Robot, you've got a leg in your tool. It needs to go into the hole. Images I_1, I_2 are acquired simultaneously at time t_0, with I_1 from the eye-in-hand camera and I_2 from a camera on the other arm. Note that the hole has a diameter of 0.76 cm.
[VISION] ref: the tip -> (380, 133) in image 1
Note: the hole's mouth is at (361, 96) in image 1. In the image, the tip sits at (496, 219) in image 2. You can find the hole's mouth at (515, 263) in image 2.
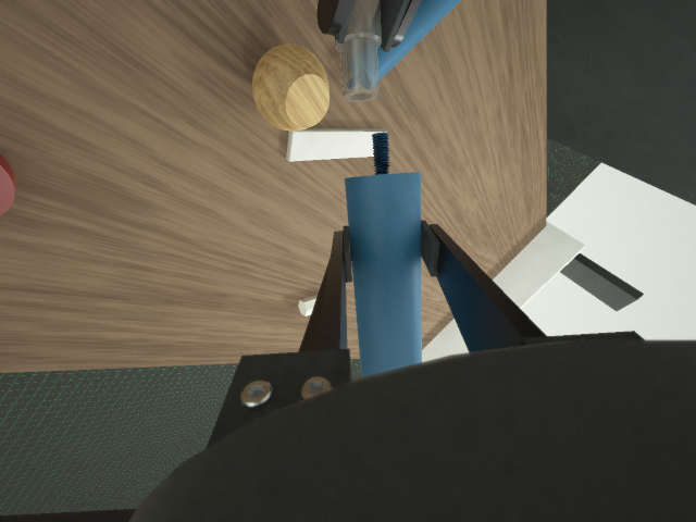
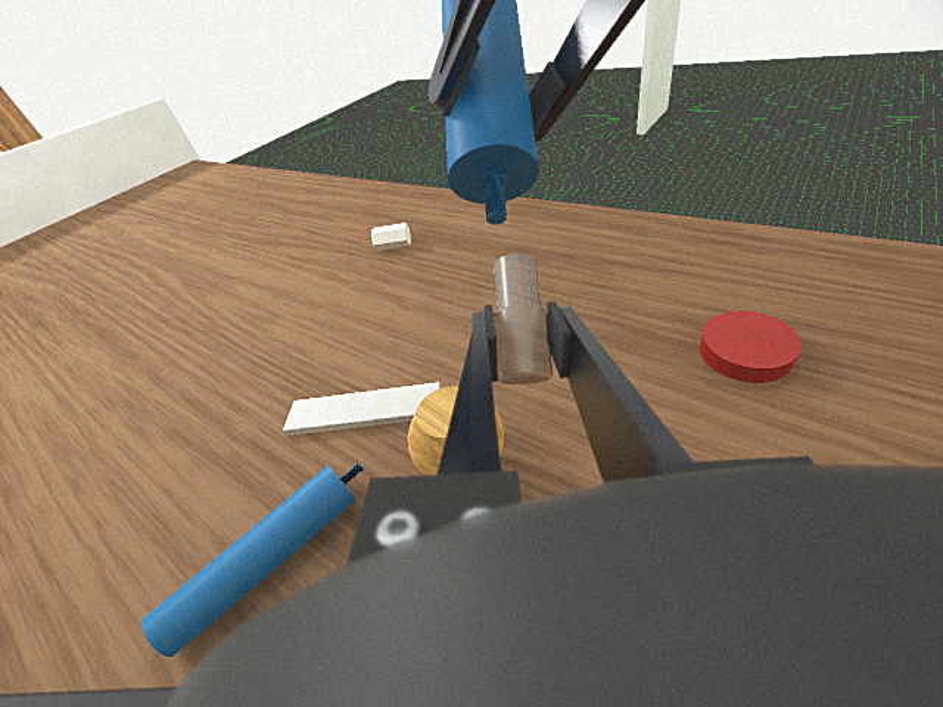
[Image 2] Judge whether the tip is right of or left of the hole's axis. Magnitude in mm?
Left, 4 mm

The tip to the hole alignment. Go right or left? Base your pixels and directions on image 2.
Right

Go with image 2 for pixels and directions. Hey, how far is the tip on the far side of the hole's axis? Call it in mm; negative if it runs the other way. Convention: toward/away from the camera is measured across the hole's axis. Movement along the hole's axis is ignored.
-4

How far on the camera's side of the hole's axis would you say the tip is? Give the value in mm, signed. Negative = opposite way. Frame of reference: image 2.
+4
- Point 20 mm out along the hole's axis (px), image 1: (364, 159)
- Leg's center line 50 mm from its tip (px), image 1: (386, 275)
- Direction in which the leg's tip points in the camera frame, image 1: [-0.07, -0.97, -0.23]
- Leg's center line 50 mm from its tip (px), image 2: (484, 76)
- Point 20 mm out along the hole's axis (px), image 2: (510, 200)
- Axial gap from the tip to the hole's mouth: 12 mm
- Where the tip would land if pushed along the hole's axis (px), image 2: (499, 258)
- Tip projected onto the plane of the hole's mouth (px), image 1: (378, 94)

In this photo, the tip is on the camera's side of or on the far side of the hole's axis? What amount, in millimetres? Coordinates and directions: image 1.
0 mm

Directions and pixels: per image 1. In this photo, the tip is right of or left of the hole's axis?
Right
